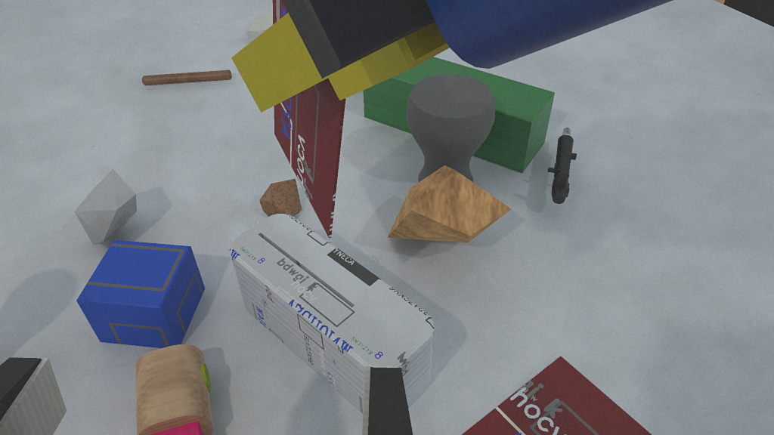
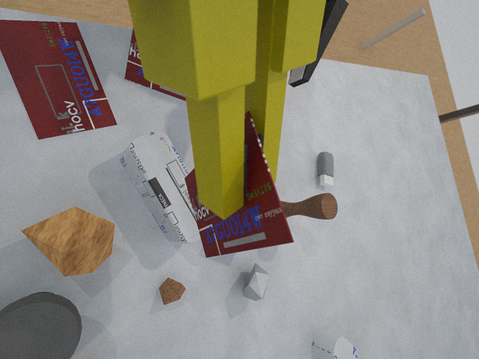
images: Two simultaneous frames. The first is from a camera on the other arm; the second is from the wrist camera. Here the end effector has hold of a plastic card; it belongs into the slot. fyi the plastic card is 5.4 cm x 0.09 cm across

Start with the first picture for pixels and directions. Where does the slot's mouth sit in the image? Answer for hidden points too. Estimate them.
[303, 267]

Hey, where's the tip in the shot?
[301, 183]

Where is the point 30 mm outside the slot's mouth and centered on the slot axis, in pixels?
[294, 210]

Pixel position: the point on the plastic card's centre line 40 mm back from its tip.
[304, 99]

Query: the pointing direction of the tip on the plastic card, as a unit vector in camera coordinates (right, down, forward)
[-0.13, 0.62, 0.77]

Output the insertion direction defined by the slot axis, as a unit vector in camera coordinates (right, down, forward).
[0.01, 0.72, 0.69]

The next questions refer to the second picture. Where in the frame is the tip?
[195, 216]

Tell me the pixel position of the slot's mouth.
[184, 199]

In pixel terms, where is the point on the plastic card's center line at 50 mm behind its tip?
[228, 197]

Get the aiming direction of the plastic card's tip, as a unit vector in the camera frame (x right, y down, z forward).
[-0.47, 0.31, 0.82]

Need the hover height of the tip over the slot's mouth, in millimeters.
30 mm

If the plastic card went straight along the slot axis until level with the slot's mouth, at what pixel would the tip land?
[178, 218]

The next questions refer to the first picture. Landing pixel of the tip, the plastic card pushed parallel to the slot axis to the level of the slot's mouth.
[309, 239]

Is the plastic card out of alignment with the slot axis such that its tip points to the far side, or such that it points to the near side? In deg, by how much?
Far side, 8.8°

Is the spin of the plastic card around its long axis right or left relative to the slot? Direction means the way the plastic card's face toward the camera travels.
Left

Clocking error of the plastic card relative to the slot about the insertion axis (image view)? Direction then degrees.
CW 19.8 deg

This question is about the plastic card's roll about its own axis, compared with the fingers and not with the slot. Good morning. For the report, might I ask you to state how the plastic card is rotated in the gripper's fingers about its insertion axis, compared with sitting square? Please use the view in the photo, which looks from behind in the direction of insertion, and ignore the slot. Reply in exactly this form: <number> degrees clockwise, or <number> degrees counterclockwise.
18.6 degrees clockwise

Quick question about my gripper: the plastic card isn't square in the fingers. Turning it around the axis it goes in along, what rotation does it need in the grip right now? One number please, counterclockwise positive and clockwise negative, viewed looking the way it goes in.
18.6°

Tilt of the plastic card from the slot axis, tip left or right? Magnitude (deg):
Left, 6.6°

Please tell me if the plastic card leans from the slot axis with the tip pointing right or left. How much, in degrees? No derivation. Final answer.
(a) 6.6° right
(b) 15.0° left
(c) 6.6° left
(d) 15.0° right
c

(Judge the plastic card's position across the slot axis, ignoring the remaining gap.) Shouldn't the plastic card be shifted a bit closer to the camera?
Yes

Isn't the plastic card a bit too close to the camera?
No

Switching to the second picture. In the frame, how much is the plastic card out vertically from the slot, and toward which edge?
14 mm, toward the bottom edge

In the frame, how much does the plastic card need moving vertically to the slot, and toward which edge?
14 mm, toward the top edge
